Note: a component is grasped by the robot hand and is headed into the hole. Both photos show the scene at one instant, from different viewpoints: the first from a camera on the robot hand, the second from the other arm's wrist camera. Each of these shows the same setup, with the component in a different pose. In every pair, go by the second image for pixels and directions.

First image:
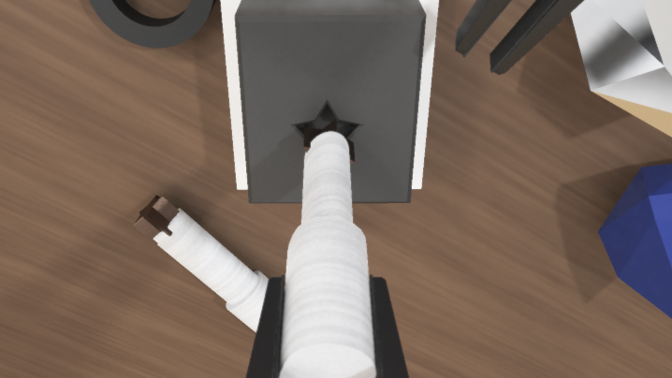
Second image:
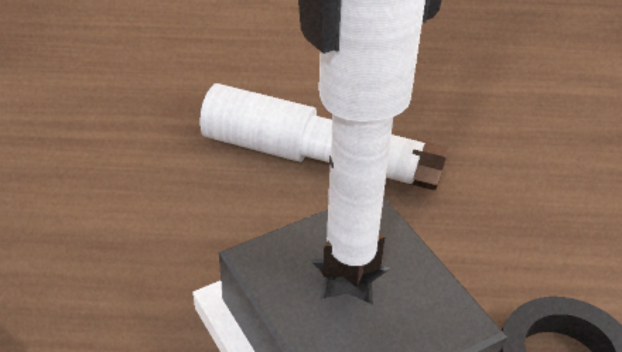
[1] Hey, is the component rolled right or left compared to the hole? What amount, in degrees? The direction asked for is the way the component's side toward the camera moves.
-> 19° left
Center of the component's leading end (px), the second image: [349, 266]
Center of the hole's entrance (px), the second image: [349, 274]
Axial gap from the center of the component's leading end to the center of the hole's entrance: 3 mm

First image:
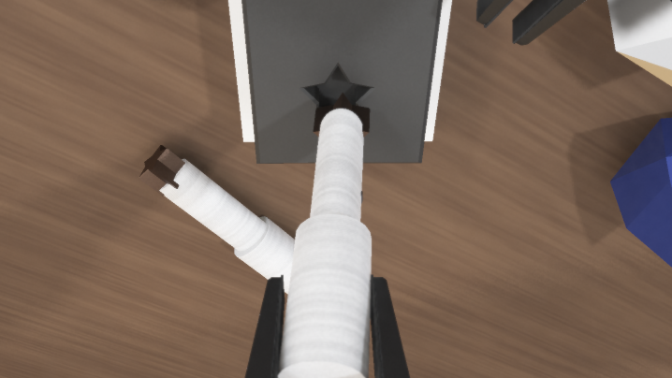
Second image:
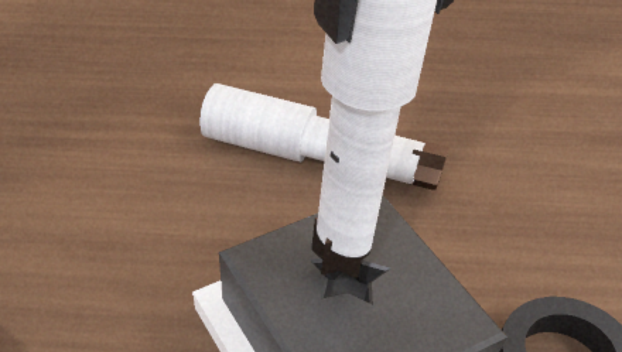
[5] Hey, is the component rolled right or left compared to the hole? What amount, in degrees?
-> 2° right
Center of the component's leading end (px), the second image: [339, 259]
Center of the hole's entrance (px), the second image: [349, 274]
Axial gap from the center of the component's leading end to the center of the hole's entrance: 4 mm
